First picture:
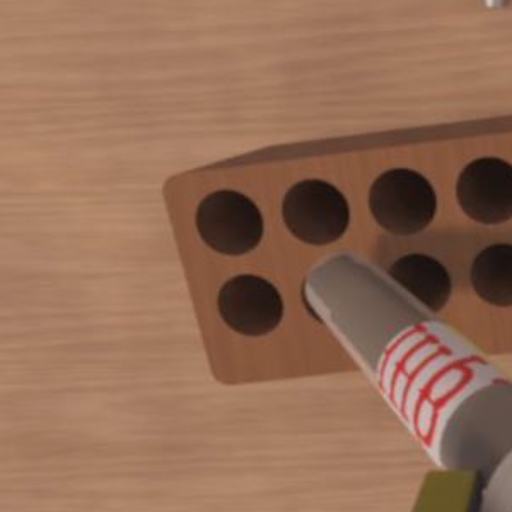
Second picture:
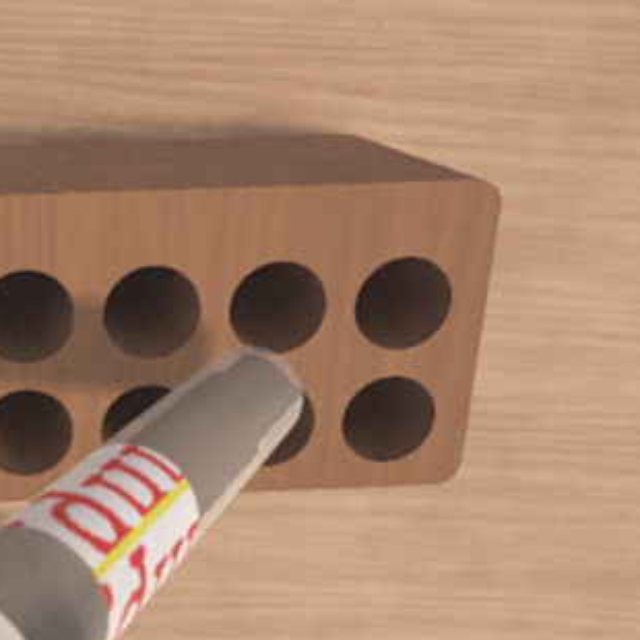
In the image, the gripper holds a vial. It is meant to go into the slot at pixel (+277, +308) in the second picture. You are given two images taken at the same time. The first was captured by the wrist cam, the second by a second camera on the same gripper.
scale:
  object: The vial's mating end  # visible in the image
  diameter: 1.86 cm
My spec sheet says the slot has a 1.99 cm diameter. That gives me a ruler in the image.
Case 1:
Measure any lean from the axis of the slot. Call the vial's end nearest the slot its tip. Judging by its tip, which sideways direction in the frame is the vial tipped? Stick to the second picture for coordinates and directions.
Right
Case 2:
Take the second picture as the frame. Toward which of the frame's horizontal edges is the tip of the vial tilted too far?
Toward the bottom edge
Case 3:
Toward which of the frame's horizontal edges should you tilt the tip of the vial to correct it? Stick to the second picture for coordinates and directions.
Toward the top edge
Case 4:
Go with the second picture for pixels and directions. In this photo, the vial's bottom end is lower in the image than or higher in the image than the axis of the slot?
lower
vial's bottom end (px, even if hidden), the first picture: [340, 282]
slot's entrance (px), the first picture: [334, 295]
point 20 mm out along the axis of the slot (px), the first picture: [310, 320]
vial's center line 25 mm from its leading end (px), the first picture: [369, 311]
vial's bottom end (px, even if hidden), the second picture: [252, 393]
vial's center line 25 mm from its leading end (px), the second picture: [211, 432]
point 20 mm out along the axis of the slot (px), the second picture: [312, 340]
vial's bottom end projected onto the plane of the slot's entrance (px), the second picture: [222, 355]
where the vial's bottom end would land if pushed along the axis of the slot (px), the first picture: [362, 260]
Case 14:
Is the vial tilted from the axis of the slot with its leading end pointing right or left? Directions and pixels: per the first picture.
left
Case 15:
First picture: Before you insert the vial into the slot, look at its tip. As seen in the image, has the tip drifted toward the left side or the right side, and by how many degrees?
The left side, 33 degrees
